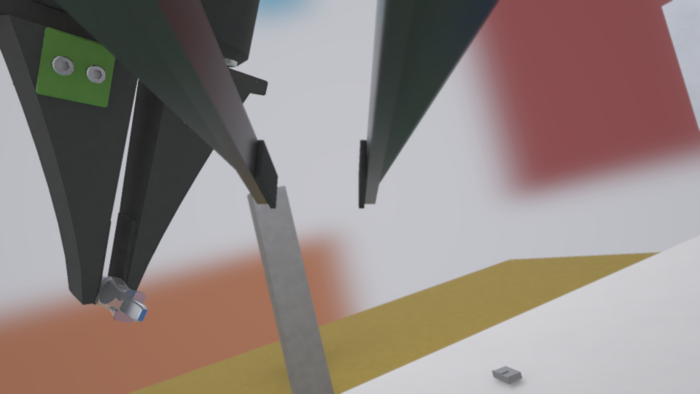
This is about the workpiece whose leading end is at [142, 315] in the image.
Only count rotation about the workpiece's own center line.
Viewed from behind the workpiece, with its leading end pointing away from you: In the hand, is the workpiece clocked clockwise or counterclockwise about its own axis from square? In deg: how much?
18° counterclockwise
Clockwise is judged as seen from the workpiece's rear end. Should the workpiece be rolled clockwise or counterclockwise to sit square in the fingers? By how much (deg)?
18° clockwise
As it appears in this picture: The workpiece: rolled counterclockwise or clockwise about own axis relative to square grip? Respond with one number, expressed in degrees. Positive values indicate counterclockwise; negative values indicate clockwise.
-18
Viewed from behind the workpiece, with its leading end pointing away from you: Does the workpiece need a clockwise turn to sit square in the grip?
yes
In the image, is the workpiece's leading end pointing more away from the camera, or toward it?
toward
